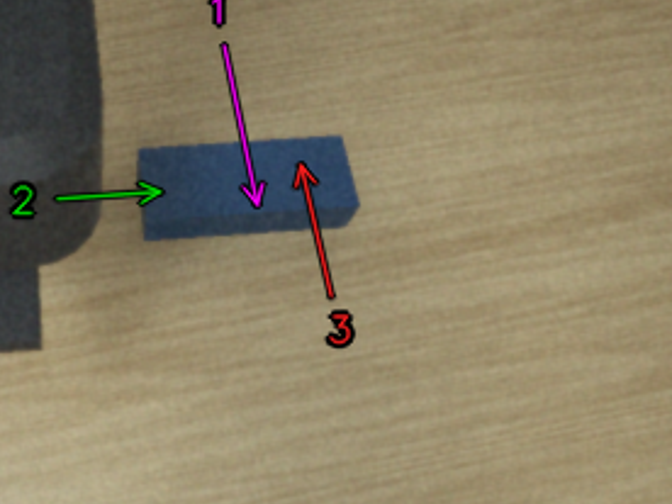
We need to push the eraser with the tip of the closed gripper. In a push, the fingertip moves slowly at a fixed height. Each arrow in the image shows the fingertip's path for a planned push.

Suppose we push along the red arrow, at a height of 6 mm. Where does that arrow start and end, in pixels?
From (331, 296) to (301, 165)

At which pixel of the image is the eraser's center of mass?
(242, 188)

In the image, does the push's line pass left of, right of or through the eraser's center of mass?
Right of it

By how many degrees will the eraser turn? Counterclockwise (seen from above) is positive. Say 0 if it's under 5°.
46
